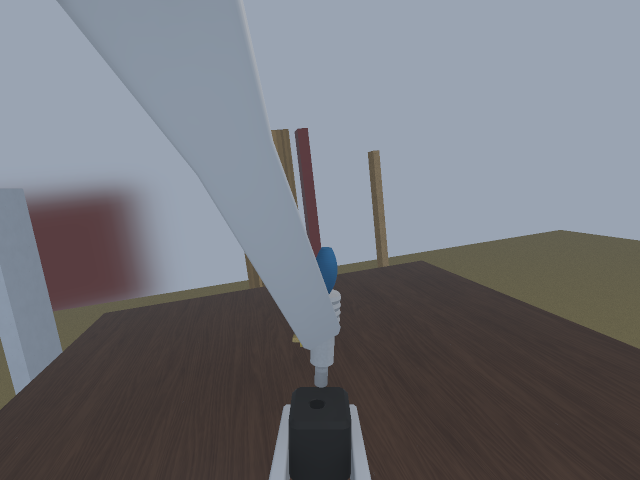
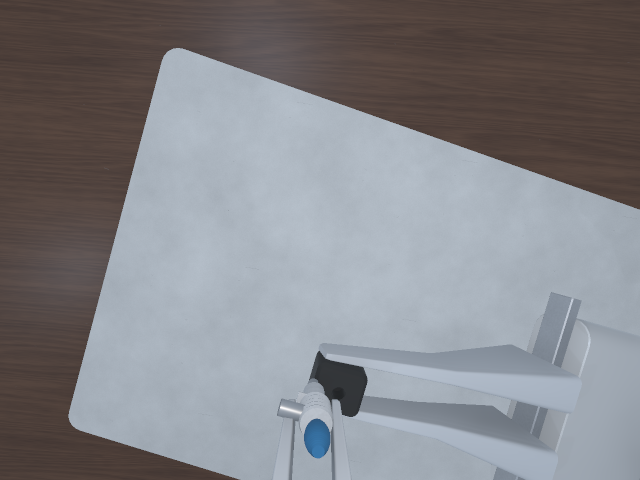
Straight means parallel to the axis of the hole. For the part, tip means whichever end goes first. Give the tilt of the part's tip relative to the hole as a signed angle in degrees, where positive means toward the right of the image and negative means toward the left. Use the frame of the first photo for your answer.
-2°
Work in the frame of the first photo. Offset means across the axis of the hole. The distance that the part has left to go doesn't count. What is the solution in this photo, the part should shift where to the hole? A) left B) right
A
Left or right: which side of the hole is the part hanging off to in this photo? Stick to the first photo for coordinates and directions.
right
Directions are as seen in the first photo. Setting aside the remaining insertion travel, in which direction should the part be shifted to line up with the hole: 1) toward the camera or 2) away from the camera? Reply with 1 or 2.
1
